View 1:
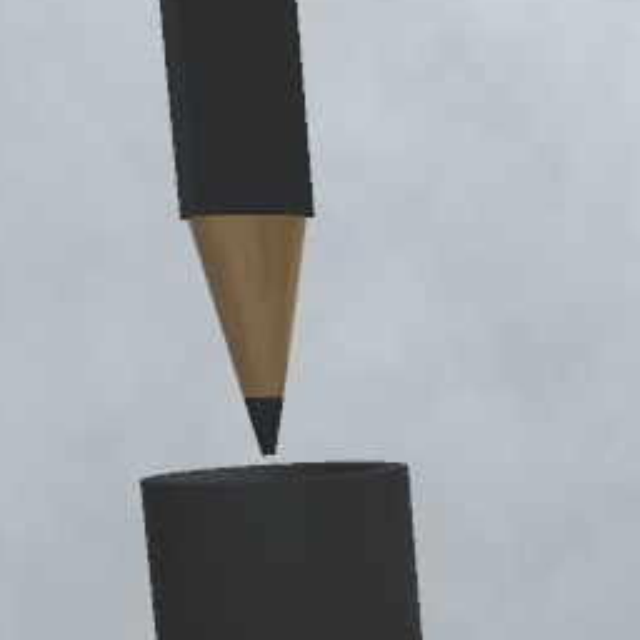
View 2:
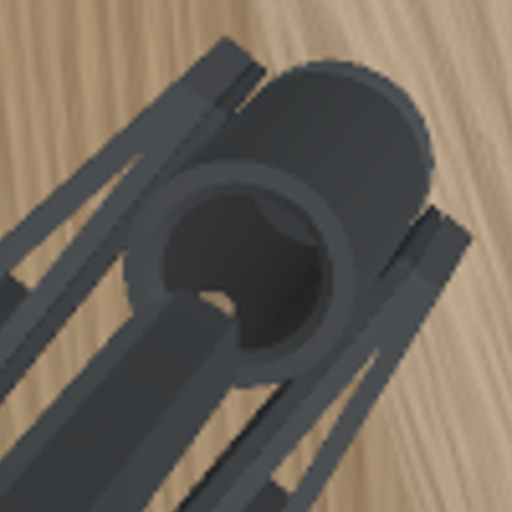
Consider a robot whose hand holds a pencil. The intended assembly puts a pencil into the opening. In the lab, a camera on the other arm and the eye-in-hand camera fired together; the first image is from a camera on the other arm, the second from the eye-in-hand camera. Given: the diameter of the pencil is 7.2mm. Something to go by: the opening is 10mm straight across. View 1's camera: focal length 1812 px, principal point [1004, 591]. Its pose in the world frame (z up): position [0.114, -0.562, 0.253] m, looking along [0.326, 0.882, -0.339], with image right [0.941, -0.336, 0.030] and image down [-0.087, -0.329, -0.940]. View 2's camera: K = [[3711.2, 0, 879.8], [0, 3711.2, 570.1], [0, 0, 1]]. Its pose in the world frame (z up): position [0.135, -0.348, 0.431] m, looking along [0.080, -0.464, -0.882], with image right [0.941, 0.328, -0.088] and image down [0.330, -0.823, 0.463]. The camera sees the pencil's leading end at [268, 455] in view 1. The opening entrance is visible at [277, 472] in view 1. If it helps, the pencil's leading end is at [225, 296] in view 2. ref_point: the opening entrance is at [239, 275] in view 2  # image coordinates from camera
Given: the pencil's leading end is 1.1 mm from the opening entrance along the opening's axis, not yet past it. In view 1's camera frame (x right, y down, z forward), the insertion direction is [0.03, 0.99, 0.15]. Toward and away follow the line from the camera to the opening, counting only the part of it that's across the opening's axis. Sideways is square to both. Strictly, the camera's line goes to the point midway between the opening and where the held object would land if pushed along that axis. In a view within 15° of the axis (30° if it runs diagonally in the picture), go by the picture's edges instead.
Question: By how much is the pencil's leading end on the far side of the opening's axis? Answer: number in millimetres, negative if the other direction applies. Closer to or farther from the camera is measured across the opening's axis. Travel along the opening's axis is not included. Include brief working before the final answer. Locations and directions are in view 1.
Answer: View 1: leading end at [268, 455], opening at [277, 472]
View 2: leading end at [225, 296], opening at [239, 275]
Let g be the gap along the axis, d the offset away from view 1's camera, and s the offset to the right in view 1
s ≈ -0.4 mm
In view 1 it looks 1.0 mm out along the axis: 1.0 g + 0.07 d = 1.0
In view 2 it looks 1.6 mm out along the axis: 0.28 g - 0.88 d - 0.38 s = 1.6
Solving: g = 1.1 mm, d = -1.3 mm
So: -1.3
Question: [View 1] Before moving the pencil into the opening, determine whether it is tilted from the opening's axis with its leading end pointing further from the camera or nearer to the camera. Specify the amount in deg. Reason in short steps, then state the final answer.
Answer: If it were straight, the pencil would be seen about 86° from end-on
It's seen about 87° from end-on
Its back end leans 87 - 86 = 1° further from the camera, so its leading end points nearer to the camera
So: nearer, 1°
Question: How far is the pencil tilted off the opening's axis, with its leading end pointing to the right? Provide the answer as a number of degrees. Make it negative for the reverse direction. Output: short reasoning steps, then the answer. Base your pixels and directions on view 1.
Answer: Leading end at [268, 455]
20 mm back along its center line: [236, 94]
If it were straight, that would be at [236, 94]
The difference has a component of 0.7 px to the right
At about 19.5 px/mm, that's 0.7 / 19.5 = 0.0 mm
Its back end leans asin(0.0 / 20) = 0° that way
So: 0
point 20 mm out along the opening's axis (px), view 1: [245, 117]
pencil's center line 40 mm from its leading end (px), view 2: [86, 468]
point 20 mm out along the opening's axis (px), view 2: [177, 351]
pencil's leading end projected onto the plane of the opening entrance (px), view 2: [228, 293]
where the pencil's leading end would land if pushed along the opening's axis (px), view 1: [270, 474]
